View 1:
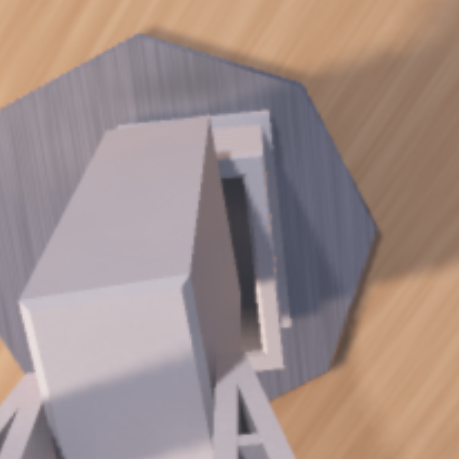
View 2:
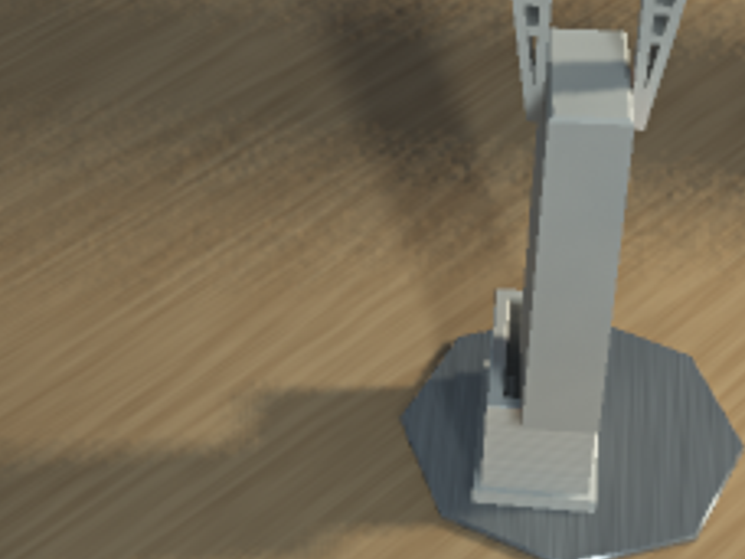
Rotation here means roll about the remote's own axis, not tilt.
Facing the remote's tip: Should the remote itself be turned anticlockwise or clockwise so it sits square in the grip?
Anticlockwise

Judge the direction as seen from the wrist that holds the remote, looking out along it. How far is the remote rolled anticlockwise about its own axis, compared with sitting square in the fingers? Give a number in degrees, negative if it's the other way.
3
